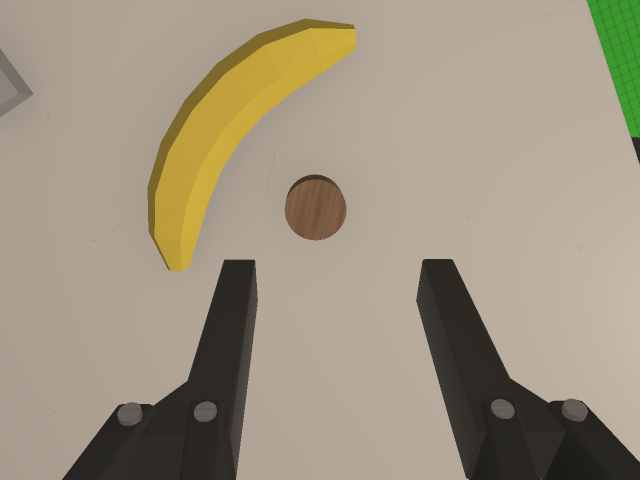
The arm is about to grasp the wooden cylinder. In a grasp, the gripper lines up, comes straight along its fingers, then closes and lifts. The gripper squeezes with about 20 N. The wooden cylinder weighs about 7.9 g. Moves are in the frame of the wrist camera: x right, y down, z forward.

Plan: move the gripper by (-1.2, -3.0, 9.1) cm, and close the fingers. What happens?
It's held firmly, and lifts cleanly.

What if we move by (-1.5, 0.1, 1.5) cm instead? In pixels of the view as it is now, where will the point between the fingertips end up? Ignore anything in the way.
(290, 280)

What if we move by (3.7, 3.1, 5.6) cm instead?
(422, 344)
